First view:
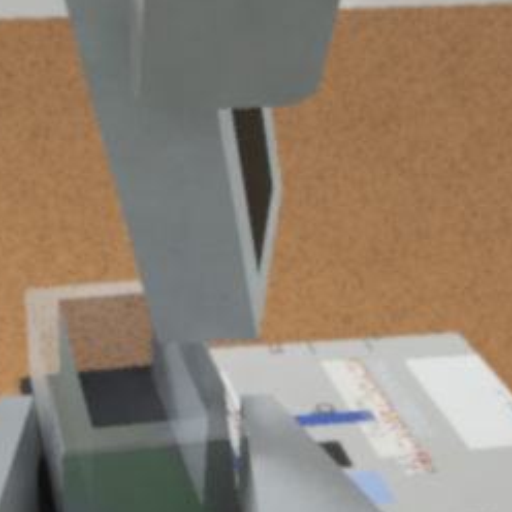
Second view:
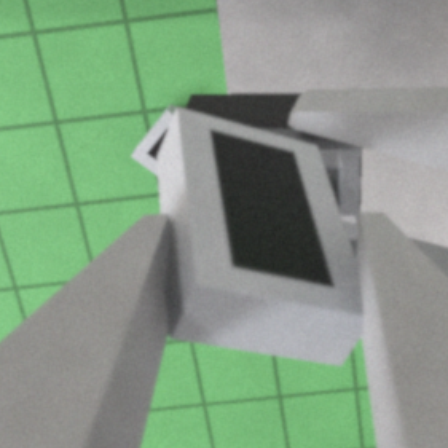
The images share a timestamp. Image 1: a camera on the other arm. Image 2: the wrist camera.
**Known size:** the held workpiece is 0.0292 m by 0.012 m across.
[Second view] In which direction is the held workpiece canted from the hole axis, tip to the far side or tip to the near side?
Near side
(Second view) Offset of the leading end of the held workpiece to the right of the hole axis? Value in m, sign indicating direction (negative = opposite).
-0.0077
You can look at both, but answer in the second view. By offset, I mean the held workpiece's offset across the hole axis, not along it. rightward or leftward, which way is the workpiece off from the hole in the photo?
leftward
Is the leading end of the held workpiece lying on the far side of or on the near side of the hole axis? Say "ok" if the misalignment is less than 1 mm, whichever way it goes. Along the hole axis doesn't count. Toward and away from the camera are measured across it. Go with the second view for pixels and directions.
Near side
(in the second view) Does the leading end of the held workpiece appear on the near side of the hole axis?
Yes
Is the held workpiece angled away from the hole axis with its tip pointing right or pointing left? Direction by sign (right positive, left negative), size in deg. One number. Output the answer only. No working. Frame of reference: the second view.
-11
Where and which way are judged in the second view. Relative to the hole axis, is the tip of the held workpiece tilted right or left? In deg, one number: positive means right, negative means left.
-11
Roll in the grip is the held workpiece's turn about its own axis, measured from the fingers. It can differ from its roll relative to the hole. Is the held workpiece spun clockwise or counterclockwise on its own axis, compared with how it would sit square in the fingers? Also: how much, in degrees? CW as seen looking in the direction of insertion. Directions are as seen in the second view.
Clockwise, 25°
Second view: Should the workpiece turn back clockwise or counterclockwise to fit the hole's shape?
counterclockwise
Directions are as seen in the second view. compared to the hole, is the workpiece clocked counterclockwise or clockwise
clockwise
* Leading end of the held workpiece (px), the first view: (223, 262)
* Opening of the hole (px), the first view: (126, 352)
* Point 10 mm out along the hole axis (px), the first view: (126, 281)
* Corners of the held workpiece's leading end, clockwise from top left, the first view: (195, 195), (281, 190), (258, 343), (158, 344)
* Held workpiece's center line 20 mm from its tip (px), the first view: (197, 127)
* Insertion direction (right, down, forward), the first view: [-0.03, 0.83, 0.55]
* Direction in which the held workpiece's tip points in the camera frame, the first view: [0.19, 0.68, 0.71]
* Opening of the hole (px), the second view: (271, 197)
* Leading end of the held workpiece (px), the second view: (238, 150)
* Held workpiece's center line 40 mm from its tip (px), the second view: (267, 295)
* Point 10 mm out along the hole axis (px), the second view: (269, 217)
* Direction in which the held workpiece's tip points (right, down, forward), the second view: [-0.17, -0.63, 0.76]
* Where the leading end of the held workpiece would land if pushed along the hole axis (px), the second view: (240, 136)
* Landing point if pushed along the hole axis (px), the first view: (220, 320)
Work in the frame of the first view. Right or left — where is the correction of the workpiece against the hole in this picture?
Left
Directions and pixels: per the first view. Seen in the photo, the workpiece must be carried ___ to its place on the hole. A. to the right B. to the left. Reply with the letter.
B
